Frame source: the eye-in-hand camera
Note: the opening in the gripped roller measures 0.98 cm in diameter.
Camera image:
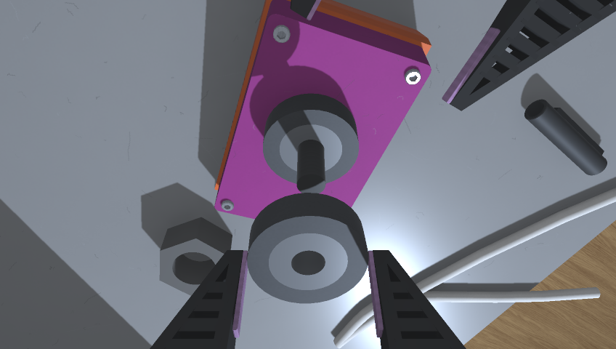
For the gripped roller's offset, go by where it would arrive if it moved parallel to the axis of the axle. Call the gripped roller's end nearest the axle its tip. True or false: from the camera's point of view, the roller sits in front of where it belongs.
False
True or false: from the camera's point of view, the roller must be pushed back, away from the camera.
False
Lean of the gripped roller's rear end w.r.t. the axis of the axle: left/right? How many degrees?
right, 2.3°
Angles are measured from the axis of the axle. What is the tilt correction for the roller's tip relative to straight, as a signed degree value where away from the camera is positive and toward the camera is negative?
-7.9°
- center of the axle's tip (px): (311, 184)
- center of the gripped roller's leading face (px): (306, 236)
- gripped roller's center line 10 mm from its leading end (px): (308, 260)
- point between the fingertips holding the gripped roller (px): (307, 254)
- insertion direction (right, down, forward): [0.00, -0.67, 0.75]
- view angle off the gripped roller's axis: 42.0°
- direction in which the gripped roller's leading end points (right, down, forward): [-0.04, -0.56, 0.83]
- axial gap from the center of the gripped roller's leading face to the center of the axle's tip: 17.6 mm
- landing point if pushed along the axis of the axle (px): (306, 196)
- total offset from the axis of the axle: 5.6 mm
